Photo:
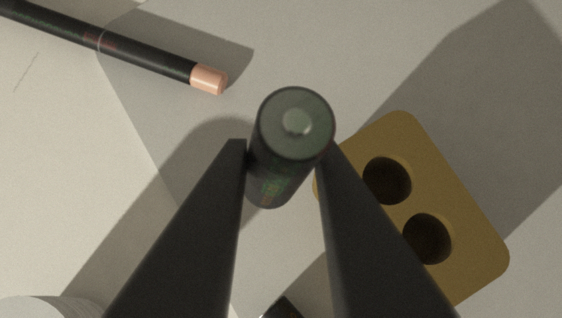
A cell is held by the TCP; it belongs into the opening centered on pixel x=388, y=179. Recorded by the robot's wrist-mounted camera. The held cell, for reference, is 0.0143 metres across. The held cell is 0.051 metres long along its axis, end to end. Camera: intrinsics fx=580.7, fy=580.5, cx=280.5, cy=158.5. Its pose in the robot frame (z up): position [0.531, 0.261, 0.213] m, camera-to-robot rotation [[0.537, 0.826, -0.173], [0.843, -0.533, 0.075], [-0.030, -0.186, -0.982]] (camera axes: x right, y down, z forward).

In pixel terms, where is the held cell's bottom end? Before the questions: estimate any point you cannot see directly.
(268, 182)

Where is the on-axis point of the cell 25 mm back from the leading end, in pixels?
(279, 158)

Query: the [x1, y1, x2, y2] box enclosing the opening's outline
[362, 153, 414, 205]

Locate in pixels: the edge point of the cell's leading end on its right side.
(295, 182)

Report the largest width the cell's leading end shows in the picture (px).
55

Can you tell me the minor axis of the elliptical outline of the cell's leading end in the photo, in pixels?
53

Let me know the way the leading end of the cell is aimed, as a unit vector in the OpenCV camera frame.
[-0.12, 0.24, 0.96]

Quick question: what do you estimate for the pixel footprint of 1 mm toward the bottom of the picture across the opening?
3.2

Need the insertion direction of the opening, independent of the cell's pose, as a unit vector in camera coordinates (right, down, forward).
[0.03, 0.19, 0.98]

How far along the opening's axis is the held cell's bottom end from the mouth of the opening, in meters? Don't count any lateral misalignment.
Can't tell exactly when looking along the axis: about 0.0140 to 0.0330 m. A look from the side would settle it.

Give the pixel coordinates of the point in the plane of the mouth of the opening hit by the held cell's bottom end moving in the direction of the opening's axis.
(273, 196)

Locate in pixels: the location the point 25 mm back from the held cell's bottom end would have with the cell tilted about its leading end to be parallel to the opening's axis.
(262, 165)

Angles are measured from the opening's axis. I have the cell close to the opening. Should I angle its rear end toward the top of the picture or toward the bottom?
Bottom

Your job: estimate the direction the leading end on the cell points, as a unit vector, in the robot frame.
[-0.03, -0.16, -0.99]

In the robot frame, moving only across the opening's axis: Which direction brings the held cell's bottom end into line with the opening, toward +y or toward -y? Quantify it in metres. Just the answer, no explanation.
0.0327 m +y

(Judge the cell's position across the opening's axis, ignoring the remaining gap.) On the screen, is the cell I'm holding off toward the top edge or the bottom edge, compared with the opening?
bottom

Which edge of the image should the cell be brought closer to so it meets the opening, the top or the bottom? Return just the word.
top

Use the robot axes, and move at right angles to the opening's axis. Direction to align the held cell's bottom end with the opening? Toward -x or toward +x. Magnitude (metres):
0.0147 m +x

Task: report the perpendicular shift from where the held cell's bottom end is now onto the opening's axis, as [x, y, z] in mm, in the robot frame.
[14.7, 32.7, 0.0]

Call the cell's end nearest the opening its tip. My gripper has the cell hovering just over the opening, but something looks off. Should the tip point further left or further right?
Further right.

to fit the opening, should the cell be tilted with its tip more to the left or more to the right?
right
